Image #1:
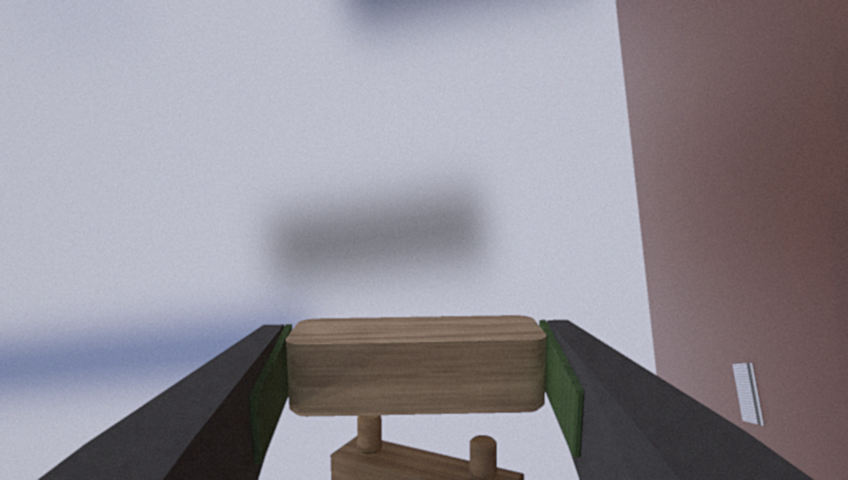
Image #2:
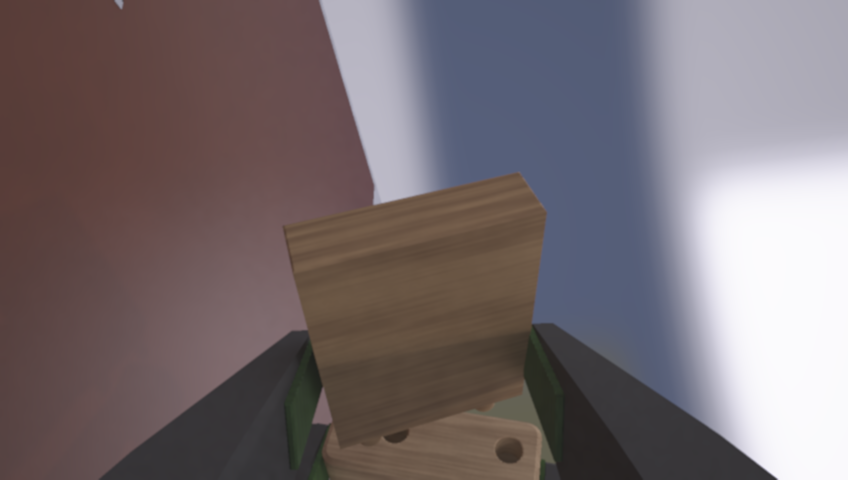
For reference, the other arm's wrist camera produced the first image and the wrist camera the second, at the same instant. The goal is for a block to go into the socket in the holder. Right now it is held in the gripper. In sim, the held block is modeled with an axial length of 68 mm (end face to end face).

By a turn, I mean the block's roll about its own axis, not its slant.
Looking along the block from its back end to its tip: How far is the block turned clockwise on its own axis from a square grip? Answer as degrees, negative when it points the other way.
-15.8
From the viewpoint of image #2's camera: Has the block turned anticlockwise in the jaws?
Yes
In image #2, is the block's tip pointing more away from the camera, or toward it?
Away
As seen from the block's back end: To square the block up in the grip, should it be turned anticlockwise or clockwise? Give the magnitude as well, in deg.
15.8° clockwise
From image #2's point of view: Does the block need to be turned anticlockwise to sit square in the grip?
No
